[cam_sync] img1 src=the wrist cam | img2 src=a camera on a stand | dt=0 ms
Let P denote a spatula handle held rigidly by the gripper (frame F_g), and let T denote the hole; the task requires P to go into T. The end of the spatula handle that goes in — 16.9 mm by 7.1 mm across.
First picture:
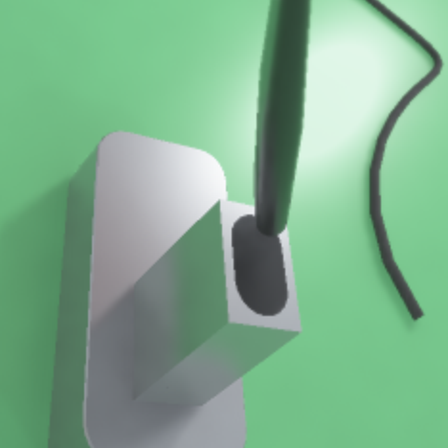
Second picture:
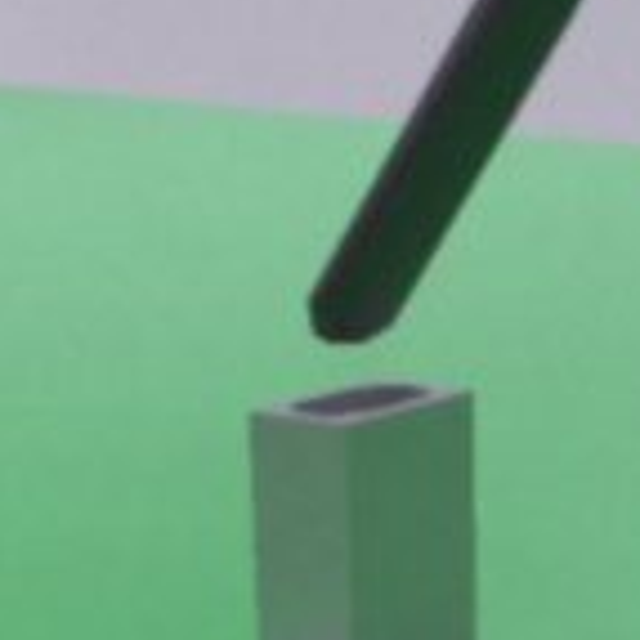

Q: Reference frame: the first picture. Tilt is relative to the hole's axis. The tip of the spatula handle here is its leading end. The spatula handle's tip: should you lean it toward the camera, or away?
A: toward

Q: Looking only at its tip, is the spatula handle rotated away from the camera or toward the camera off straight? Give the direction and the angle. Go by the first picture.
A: Away from the camera, 30.9°

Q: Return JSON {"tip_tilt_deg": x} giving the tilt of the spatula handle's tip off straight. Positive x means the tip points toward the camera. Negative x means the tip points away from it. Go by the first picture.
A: {"tip_tilt_deg": -30.9}

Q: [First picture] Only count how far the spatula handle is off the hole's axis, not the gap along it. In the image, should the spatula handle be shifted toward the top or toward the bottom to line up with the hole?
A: Toward the bottom

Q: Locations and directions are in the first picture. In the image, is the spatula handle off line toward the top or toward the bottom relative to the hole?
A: Toward the top

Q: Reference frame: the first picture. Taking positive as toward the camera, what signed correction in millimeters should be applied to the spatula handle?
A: +3 mm

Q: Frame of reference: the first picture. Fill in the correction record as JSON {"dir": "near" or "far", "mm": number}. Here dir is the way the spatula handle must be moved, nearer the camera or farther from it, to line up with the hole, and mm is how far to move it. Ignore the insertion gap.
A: {"dir": "near", "mm": 3}

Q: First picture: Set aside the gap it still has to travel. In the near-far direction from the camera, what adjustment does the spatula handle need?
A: Move it nearer the camera.
